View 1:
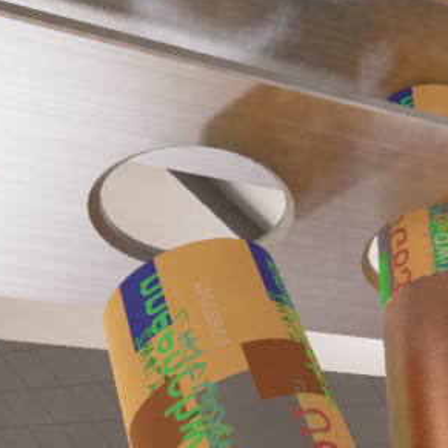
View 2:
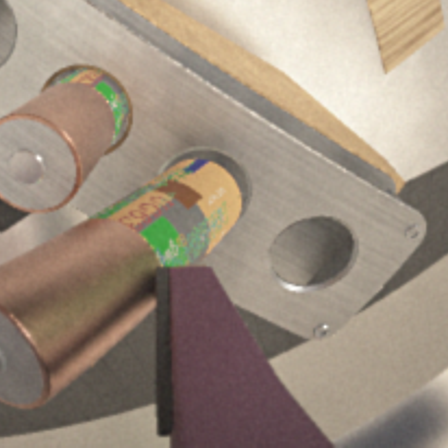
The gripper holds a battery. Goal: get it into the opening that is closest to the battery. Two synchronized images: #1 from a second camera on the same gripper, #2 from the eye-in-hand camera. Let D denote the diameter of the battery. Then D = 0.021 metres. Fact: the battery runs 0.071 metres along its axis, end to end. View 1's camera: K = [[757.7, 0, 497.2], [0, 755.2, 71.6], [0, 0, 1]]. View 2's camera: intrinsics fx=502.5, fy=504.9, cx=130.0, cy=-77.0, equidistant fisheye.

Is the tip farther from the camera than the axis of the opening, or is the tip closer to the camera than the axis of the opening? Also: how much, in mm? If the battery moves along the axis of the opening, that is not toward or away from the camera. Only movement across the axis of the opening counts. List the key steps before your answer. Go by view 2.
View 2: tip at (200, 198), opening at (202, 191)
View 1: tip at (193, 295), opening at (194, 212)
Let g be the gap along the axis, d the offset away from view 2's camera, and s the offset to the right in view 2
s ≈ -0.3 mm
In view 2 it looks 1.7 mm out along the axis: 0.42 g + 0.91 d = 1.7
In view 1 it looks 10.3 mm out along the axis: 0.78 g - 0.58 d + 0.23 s = 10.3
Solving: g = 10.9 mm, d = -3.2 mm
So: 3.2 mm closer
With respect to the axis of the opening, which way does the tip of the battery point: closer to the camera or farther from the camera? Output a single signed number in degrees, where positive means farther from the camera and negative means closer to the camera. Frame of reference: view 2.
1
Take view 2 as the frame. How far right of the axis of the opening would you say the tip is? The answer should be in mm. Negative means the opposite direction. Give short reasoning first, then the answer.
Tip at (200, 198), opening at (202, 191)
Gap along the axis ≈ 11.0 mm
Pushed straight in, it lands at (202, 180)
Its miss has a component of 1.2 px left
Scale that way ≈ 3.8 px/mm
Offset = 1.2 / 3.8 = 0.3 mm
So: -0.3
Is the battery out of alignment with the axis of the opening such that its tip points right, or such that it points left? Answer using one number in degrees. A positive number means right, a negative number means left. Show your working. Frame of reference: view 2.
Tip at (200, 198)
50 mm back along its center line: (75, 295)
If it were straight, that would be at (183, 327)
The difference has a component of 113.7 px left
At about 6.37 px/mm, that's 113.7 / 6.37 = 17.8 mm
Its back end leans asin(17.8 / 50) = 21° that way, so its tip points right
So: 21
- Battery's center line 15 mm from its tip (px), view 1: (226, 394)
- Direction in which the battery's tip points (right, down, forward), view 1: [-0.51, -0.57, 0.64]
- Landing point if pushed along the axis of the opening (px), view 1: (203, 226)
